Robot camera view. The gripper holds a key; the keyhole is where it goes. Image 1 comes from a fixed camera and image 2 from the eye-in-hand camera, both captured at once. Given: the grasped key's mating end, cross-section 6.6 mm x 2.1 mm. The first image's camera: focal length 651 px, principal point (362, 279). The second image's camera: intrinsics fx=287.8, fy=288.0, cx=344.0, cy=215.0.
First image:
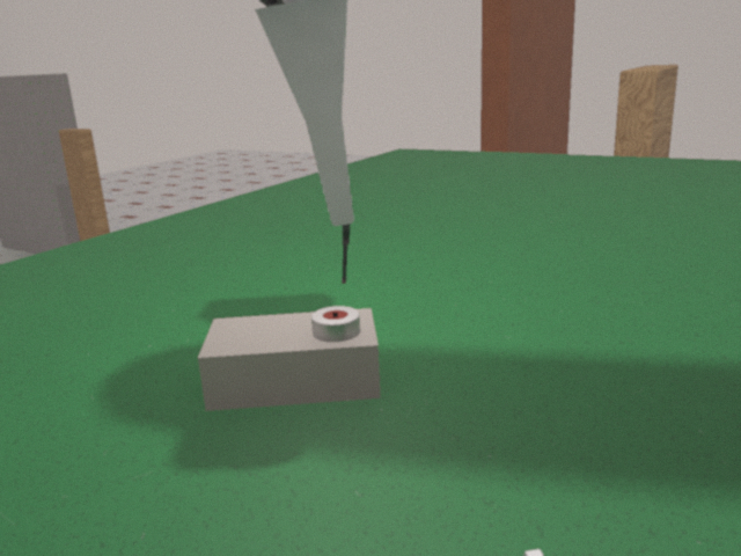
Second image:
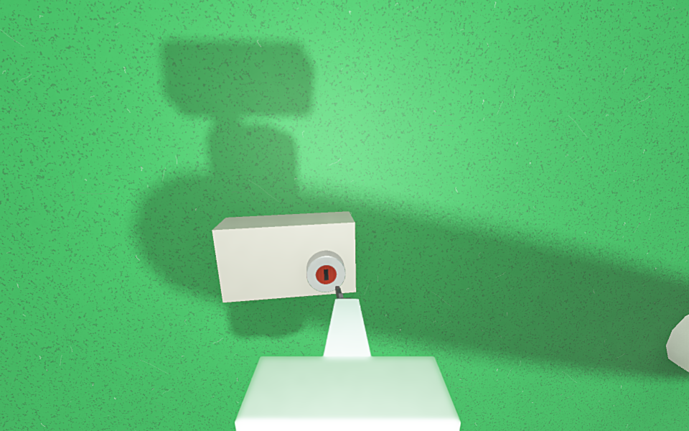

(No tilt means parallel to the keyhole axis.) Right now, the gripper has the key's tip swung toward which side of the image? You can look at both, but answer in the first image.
Left
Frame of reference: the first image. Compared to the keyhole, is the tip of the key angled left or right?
Left.
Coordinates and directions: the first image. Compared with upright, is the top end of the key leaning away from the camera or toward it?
toward
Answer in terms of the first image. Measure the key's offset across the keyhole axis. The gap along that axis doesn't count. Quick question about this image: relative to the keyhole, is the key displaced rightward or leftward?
It's displaced rightward.
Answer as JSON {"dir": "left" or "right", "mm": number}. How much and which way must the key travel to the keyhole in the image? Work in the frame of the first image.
{"dir": "left", "mm": 5}
